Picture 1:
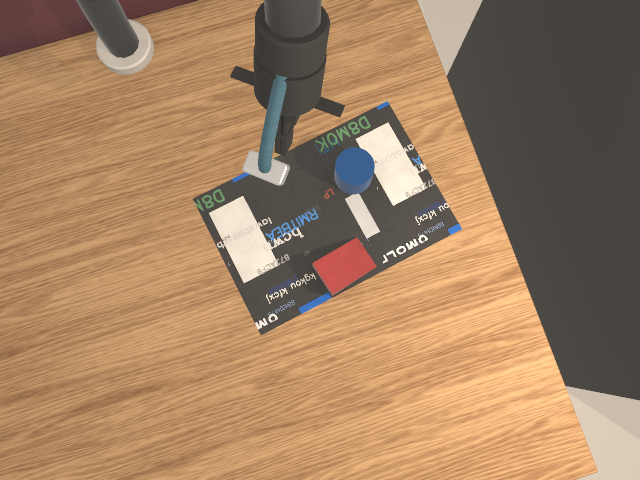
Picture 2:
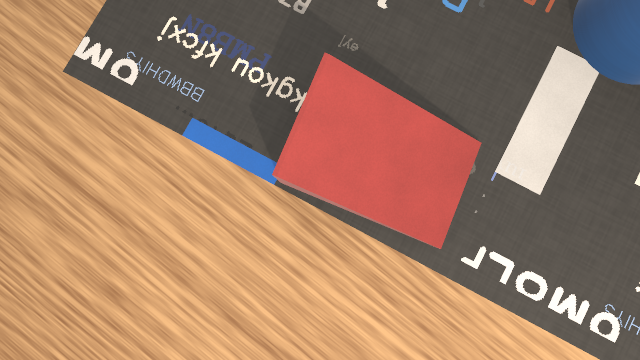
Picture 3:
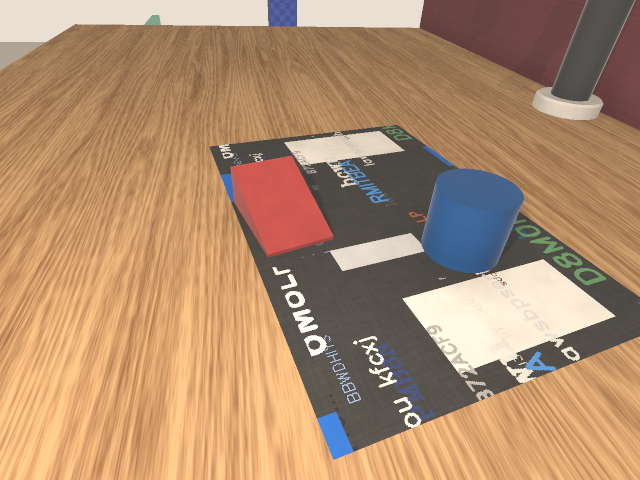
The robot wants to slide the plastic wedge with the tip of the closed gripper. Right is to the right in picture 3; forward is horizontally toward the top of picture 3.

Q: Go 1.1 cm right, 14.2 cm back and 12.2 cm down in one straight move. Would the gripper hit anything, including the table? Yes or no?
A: No
